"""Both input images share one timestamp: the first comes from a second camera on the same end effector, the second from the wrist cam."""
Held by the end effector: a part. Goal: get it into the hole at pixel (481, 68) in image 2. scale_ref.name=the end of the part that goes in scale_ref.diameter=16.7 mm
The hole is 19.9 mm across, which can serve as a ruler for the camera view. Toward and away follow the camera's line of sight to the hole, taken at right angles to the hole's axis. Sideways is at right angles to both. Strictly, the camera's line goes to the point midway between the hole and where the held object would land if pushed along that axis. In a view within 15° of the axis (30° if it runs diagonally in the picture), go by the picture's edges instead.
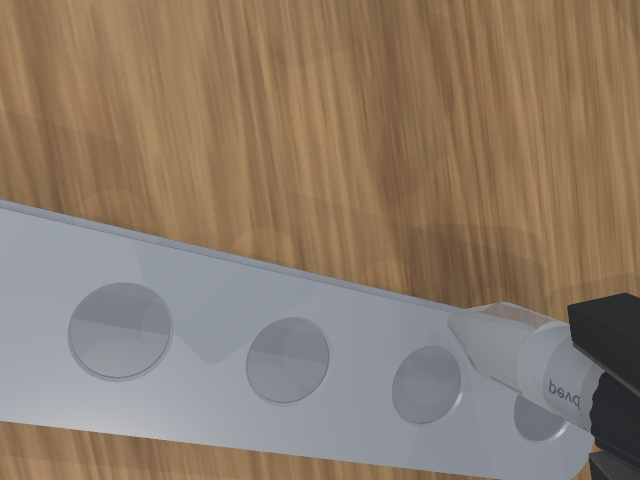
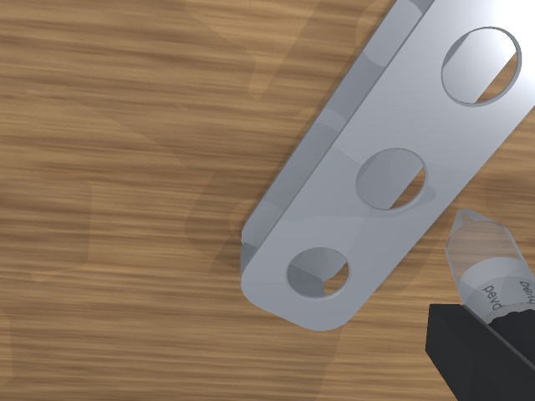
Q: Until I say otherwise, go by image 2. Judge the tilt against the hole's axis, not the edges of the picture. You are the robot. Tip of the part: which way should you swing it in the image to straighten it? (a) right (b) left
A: b
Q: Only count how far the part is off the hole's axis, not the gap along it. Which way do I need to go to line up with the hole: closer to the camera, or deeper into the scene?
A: Closer to the camera.
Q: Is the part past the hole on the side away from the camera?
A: Yes
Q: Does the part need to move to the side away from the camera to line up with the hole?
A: No
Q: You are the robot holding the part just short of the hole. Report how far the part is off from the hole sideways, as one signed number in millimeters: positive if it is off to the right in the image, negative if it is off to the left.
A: -29 mm
